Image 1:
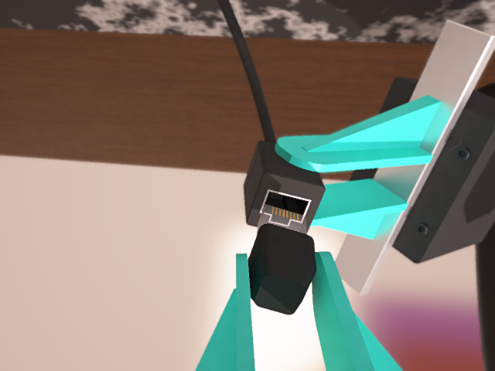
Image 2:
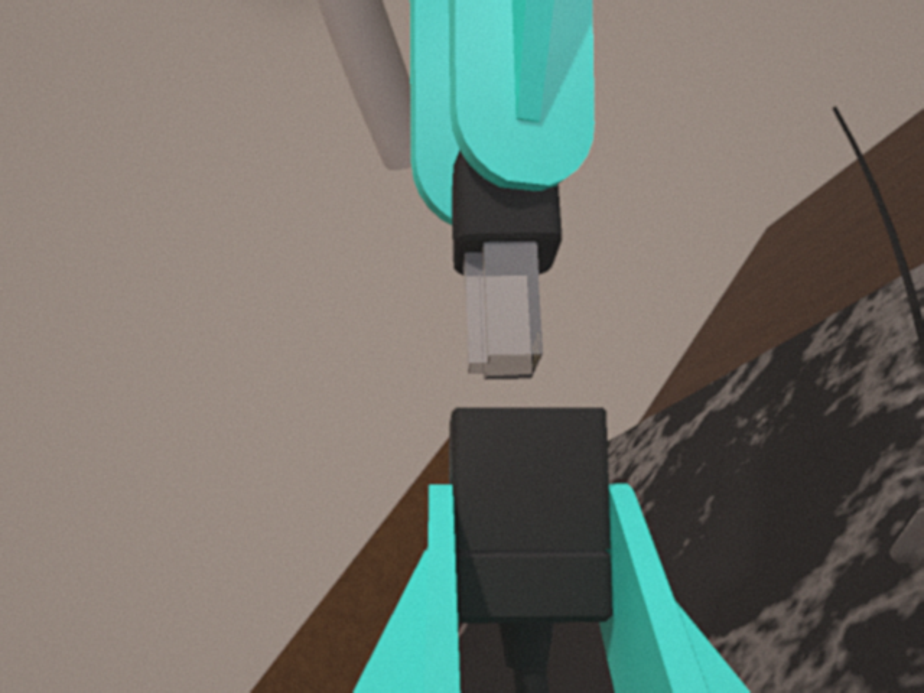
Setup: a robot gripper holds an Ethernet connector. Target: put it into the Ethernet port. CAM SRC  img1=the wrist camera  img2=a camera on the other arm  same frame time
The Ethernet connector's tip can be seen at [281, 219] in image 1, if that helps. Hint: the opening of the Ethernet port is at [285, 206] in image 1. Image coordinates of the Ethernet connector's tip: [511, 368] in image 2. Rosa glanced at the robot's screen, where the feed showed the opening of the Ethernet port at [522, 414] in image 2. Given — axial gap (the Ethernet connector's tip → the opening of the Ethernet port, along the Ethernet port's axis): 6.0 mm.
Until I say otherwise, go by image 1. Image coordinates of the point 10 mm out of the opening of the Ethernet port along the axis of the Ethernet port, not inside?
[289, 225]
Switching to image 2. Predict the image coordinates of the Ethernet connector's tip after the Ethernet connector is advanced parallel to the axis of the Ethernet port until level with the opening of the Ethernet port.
[512, 415]
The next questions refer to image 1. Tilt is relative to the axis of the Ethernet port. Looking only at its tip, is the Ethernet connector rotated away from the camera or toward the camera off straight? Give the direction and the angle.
Away from the camera, 2°
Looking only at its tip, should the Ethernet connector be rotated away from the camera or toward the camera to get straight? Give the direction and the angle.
Toward the camera, 2°
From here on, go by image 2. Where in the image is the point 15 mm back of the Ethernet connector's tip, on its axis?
[506, 258]
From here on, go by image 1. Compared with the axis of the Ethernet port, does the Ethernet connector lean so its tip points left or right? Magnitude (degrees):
6° right
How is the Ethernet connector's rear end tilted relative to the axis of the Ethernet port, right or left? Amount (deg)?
6° left
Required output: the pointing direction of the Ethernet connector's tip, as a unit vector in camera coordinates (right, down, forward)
[0.08, -0.45, 0.89]
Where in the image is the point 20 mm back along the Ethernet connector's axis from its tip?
[280, 262]
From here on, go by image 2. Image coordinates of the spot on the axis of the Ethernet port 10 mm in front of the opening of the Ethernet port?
[521, 335]
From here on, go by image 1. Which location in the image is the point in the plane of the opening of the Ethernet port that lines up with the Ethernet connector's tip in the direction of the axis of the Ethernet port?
[279, 208]
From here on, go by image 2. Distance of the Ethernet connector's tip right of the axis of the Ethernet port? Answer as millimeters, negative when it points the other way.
-1
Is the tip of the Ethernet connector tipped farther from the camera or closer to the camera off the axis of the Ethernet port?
closer
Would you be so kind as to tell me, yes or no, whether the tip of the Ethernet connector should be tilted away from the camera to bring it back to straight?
Yes
